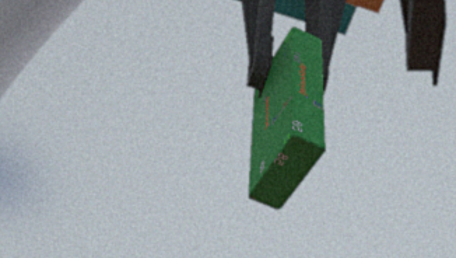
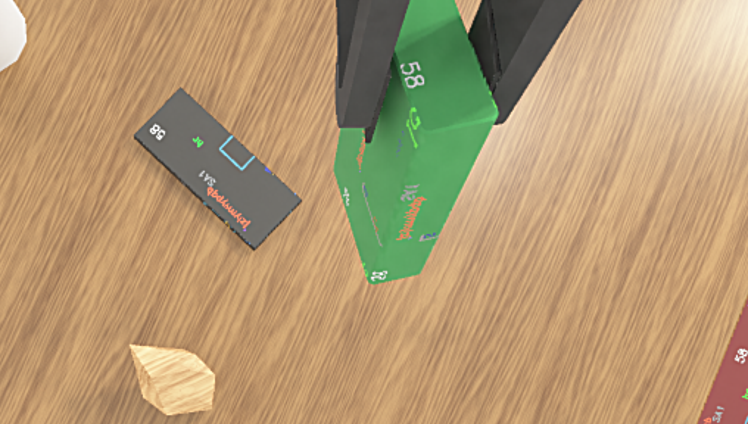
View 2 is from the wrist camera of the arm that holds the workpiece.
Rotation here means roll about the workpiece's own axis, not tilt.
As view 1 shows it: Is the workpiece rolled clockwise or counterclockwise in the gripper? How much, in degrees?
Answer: clockwise, 12°
